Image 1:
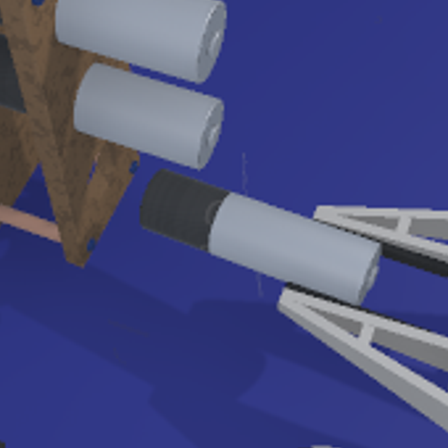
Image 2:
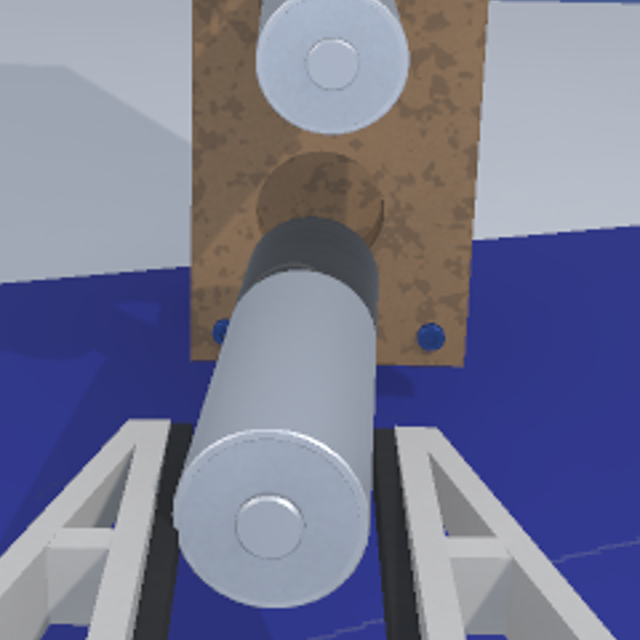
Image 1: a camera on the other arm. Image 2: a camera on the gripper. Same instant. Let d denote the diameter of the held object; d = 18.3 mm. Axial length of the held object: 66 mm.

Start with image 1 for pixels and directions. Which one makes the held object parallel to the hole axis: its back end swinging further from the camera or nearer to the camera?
Further
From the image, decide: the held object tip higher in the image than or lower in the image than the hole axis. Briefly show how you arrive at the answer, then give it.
Tip at (153, 198), hole at (102, 171)
Gap along the axis ≈ 16.5 mm
Pushed straight in, it lands at (102, 181)
Its miss has a component of 9.6 px toward the bottom of the picture
Scale that way ≈ 3.43 px/mm
Offset = 9.6 / 3.43 = 2.8 mm
Answer: Lower
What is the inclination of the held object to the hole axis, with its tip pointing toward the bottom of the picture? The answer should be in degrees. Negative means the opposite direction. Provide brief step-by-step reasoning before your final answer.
Tip at (153, 198)
50 mm back along its center line: (316, 257)
If it were straight, that would be at (319, 254)
The difference has a component of 3.8 px toward the bottom of the picture
At about 3.67 px/mm, that's 3.8 / 3.67 = 1.0 mm
Its back end leans asin(1.0 / 50) = 1° that way, so its tip points toward the top of the picture
Answer: -1
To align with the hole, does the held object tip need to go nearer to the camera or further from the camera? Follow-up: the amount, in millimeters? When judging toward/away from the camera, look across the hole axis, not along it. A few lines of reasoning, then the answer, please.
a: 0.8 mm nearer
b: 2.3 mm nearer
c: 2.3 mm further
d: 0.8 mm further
Image 1: tip at (153, 198), hole at (102, 171)
Image 2: tip at (312, 278), hole at (320, 211)
Let g be the gap along the axis, d the offset away from image 1's camera, and s the offset downward in image 1
s ≈ 2.8 mm
In image 1 it looks 16.4 mm out along the axis: 0.95 g + 0.32 d = 16.4
In image 2 it looks 9.2 mm out along the axis: 0.37 g + 0.82 d + 0.43 s = 9.2
Solving: g = 16.5 mm, d = 2.3 mm
Answer: b
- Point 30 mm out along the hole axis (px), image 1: (198, 202)
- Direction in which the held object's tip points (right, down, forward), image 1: [-0.88, -0.33, 0.34]
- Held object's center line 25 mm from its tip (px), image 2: (300, 350)
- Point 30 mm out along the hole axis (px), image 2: (323, 298)
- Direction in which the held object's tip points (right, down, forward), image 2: [0.07, -0.22, 0.97]
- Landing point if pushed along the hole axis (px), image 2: (311, 232)
